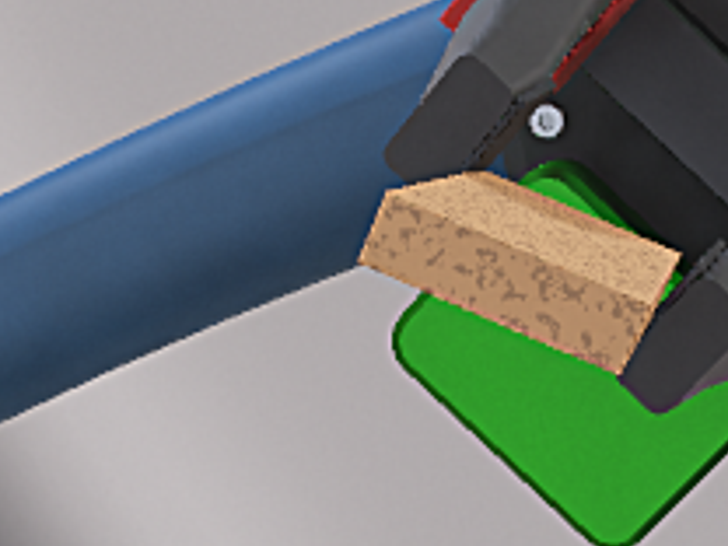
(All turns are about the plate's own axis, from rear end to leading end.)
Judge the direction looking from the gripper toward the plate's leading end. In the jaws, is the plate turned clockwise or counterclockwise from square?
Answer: clockwise

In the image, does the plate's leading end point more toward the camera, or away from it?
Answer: toward

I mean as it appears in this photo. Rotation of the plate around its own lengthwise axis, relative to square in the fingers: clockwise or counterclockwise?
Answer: counterclockwise

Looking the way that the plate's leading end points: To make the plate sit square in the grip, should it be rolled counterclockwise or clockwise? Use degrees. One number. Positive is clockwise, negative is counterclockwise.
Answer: -19
